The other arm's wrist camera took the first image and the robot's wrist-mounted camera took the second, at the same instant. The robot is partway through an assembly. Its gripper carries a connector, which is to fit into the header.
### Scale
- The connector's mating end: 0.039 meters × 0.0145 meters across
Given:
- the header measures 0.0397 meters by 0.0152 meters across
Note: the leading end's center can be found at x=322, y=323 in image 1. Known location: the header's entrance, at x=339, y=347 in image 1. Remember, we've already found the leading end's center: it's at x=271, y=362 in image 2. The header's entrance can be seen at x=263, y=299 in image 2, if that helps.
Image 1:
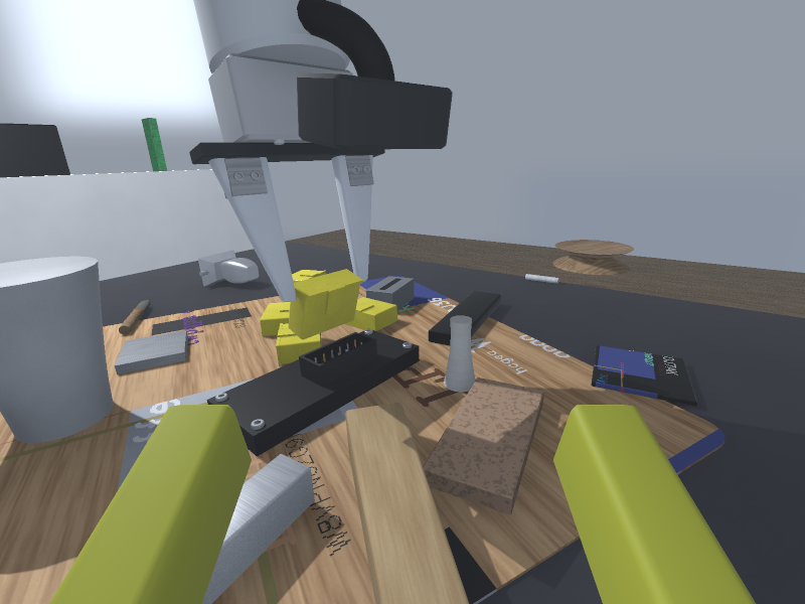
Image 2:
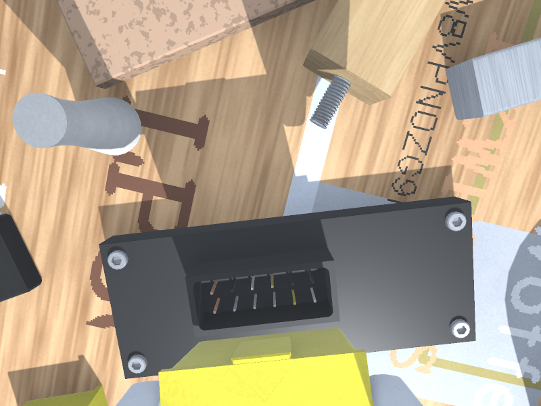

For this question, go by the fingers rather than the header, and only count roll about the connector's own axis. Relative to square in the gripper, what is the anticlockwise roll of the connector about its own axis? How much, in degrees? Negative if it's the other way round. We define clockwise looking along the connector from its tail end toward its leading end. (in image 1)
4.4
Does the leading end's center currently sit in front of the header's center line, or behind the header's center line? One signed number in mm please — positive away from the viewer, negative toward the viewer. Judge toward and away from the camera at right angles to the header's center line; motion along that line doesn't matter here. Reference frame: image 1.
9
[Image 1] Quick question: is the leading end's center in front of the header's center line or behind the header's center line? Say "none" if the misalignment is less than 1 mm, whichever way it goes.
behind
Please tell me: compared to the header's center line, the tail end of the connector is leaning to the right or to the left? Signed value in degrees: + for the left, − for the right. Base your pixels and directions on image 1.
-10.9
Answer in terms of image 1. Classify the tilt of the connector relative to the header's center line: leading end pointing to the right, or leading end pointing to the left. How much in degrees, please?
10.9° left
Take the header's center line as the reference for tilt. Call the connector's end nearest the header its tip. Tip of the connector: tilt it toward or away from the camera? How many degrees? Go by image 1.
Toward, 13.9°
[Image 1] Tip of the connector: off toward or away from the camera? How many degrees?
Away, 13.9°
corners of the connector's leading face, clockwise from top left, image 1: x=287, y=327, x=340, y=308, x=355, y=320, x=302, y=340
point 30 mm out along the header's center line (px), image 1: x=334, y=299
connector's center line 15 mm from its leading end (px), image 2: x=268, y=380
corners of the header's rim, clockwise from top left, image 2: x=192, y=282, x=328, y=266, x=333, y=316, x=199, y=331
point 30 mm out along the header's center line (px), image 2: x=261, y=356
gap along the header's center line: 12 mm
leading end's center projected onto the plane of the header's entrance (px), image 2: x=271, y=338
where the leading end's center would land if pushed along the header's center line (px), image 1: x=324, y=342
